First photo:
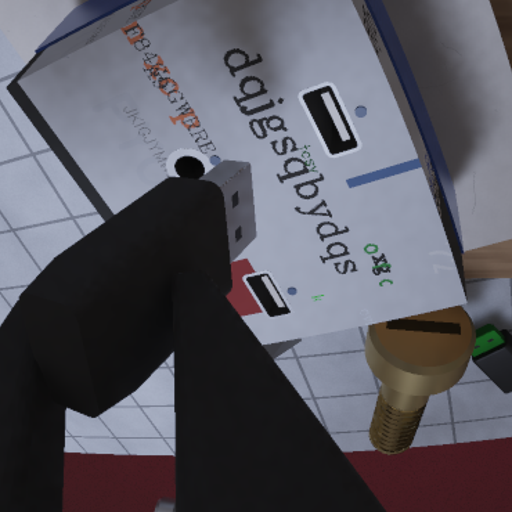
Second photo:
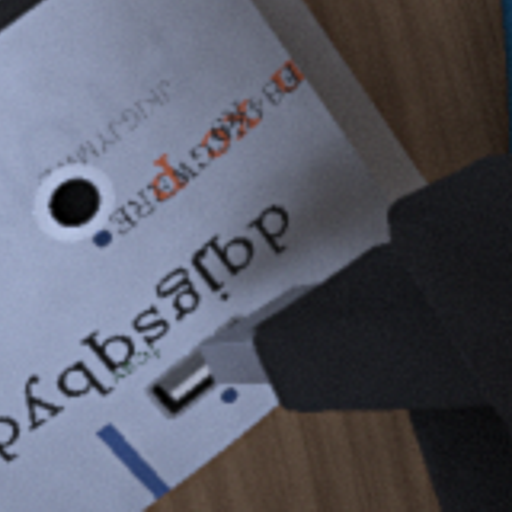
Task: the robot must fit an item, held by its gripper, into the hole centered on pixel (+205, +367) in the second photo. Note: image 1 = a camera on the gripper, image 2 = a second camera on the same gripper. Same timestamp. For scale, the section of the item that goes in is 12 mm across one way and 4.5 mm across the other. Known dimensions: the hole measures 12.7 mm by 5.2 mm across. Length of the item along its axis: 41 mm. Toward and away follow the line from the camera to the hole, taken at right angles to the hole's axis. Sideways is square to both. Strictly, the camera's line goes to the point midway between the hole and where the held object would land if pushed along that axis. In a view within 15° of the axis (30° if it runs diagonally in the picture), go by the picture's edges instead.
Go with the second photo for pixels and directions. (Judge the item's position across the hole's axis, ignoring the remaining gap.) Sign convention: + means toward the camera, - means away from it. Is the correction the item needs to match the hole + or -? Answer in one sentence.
The correction is -.

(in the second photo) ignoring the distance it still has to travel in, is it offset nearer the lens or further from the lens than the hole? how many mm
nearer the lens, 11.1 mm

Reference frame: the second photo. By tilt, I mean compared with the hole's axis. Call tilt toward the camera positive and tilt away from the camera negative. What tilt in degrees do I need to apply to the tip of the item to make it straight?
+7.2°

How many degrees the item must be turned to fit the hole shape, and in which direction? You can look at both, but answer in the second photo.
17.5° counterclockwise

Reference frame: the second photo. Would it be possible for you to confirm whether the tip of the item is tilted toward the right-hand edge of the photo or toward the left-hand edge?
It is tilted toward the left-hand edge.

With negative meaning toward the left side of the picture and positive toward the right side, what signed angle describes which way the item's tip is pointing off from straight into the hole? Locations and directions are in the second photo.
-19.6°

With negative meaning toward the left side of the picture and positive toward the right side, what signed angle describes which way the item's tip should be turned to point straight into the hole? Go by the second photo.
+19.6°
